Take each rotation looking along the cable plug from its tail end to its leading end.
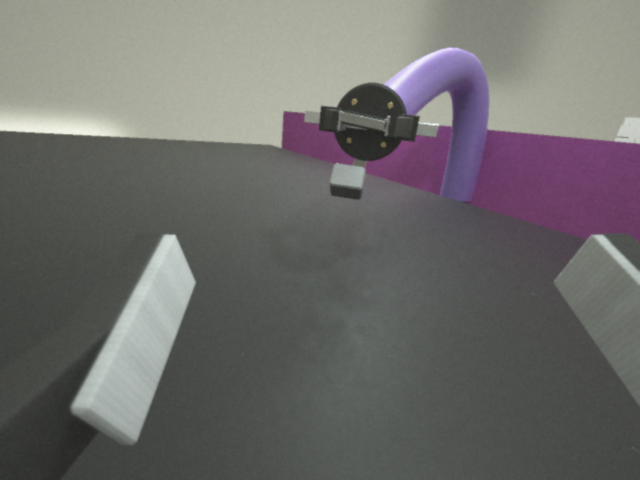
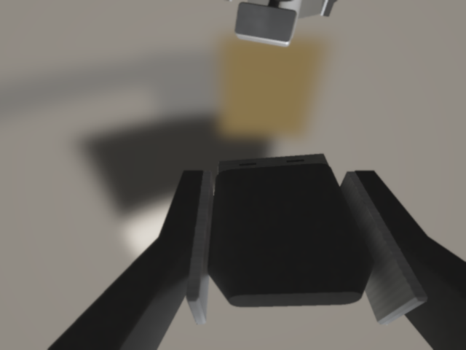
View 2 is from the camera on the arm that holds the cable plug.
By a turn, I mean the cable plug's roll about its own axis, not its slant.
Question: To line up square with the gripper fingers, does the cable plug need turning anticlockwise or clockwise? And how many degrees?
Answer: 5.9° clockwise
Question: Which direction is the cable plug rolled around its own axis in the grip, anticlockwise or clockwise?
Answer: Anticlockwise
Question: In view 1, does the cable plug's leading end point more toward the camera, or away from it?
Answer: Toward
